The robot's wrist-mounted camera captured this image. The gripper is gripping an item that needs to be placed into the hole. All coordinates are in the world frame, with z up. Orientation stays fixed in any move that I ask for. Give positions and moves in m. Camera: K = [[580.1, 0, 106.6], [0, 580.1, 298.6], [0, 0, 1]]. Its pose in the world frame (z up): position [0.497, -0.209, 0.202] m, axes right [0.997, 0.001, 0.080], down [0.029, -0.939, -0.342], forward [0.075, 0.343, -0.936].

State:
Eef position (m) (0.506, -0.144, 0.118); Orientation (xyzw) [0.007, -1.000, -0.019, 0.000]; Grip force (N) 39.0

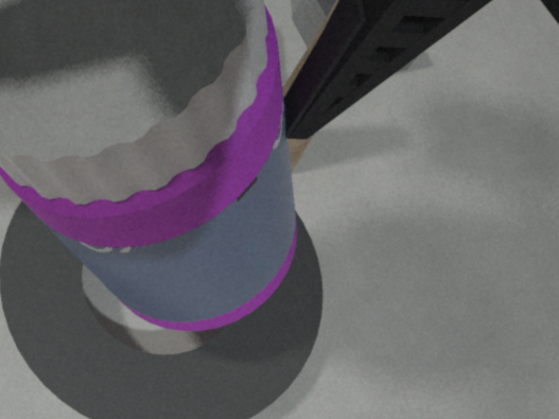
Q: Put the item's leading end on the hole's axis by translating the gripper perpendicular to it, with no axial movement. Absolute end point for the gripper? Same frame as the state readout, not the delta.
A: (0.504, -0.138, 0.118)
